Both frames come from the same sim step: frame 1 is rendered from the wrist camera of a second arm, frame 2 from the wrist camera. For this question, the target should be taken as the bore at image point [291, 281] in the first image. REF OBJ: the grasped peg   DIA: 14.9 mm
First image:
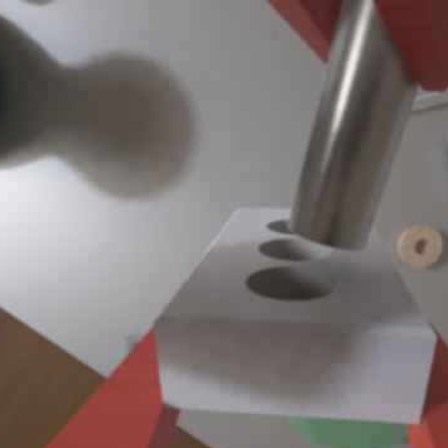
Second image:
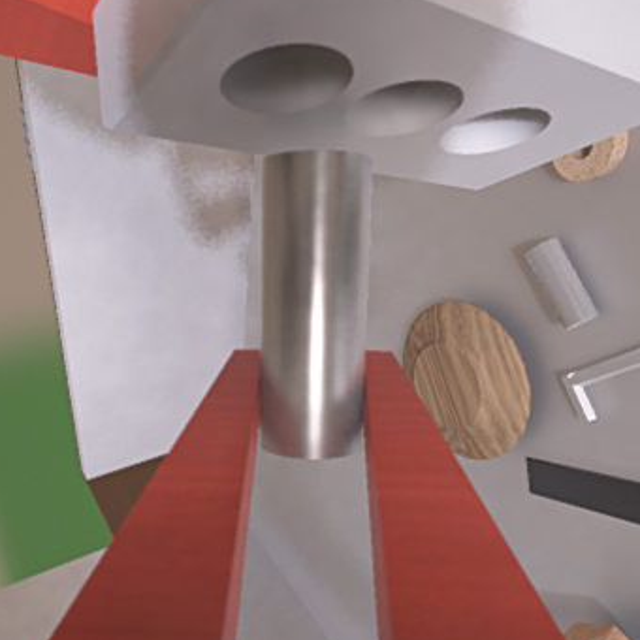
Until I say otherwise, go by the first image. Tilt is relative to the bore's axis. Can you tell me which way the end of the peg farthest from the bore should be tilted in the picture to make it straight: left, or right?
Left

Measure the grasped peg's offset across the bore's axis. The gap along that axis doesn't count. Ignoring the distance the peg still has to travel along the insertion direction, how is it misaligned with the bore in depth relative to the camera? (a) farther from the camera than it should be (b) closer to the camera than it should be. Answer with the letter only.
a

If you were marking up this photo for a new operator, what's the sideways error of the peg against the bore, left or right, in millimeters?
Right, 6 mm

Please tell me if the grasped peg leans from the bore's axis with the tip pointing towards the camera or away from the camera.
towards

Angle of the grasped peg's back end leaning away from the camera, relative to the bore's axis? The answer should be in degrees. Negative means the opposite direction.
1.7
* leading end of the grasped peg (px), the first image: (326,235)
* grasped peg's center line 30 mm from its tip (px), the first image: (379,51)
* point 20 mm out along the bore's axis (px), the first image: (295,160)
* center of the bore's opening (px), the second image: (286,82)
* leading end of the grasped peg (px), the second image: (316,161)
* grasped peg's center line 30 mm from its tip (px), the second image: (311,381)
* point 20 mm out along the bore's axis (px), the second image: (301,249)
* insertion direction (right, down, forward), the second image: [-0.09, -1.00, 0.00]
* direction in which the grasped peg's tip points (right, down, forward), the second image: [0.00, -0.98, -0.19]
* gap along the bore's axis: 6 mm
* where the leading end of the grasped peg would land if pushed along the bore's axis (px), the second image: (312,116)
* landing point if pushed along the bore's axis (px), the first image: (324,266)

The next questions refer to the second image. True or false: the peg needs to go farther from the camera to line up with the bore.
False

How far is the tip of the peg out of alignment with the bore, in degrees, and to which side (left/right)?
6.2 degrees, right

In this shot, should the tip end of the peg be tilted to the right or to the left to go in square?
It should be tilted to the left.
